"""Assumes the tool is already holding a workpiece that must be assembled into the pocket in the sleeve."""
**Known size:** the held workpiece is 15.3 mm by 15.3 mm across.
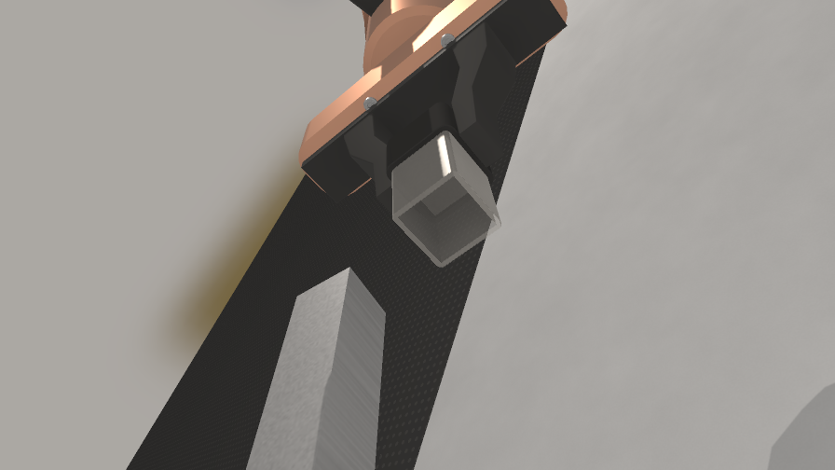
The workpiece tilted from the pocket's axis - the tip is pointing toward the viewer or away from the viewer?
Away
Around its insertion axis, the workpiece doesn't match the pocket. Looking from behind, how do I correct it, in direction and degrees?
Counter-clockwise by 7.2°
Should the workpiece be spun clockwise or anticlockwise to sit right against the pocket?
anticlockwise
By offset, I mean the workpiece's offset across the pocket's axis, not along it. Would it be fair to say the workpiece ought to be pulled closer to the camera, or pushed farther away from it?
pulled
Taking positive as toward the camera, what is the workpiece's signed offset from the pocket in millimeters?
-21 mm
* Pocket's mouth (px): (447, 221)
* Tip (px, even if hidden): (342, 303)
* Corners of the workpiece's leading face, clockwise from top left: (300, 295), (349, 268), (382, 311), (334, 336)
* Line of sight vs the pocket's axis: 29.6°
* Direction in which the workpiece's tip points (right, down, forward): [0.00, -0.46, 0.89]
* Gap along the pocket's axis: 3 mm
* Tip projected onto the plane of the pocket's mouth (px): (342, 296)
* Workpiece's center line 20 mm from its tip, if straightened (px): (336, 359)
